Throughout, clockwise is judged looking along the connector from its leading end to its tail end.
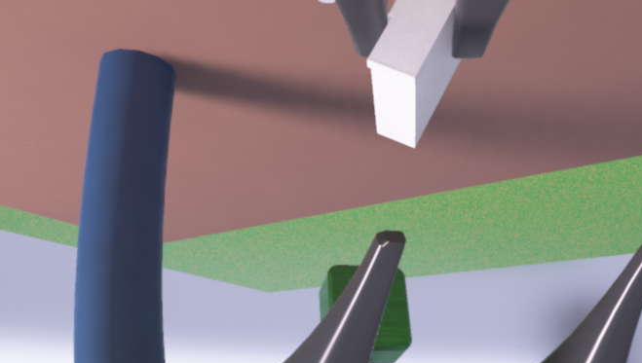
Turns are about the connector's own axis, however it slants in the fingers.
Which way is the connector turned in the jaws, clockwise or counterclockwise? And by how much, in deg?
23.6° counterclockwise

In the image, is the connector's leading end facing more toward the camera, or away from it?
Away
